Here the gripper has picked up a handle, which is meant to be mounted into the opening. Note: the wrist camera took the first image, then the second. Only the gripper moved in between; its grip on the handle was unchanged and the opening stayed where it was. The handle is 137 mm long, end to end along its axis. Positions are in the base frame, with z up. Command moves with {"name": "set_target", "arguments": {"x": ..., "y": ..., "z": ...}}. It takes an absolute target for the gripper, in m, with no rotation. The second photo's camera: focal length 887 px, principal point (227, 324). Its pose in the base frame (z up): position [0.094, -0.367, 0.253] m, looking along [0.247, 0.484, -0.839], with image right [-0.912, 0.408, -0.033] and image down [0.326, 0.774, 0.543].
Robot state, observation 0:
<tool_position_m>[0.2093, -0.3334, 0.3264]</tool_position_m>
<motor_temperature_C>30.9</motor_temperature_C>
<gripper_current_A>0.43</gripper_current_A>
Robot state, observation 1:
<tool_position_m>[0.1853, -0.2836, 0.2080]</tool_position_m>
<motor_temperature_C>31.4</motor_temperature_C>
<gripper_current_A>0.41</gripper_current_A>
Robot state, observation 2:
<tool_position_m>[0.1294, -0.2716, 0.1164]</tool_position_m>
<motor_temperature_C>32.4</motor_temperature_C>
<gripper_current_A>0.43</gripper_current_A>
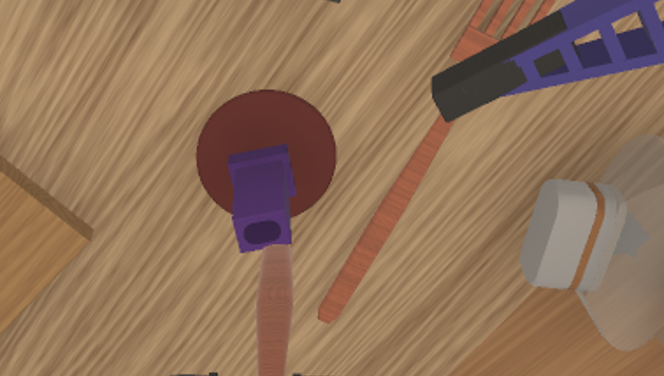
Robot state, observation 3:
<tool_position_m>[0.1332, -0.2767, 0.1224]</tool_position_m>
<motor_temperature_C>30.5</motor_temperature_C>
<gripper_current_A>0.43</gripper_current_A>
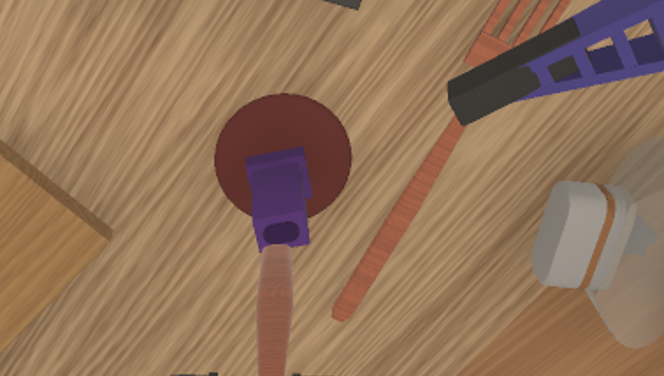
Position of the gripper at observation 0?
[0.2093, -0.3334, 0.3264]
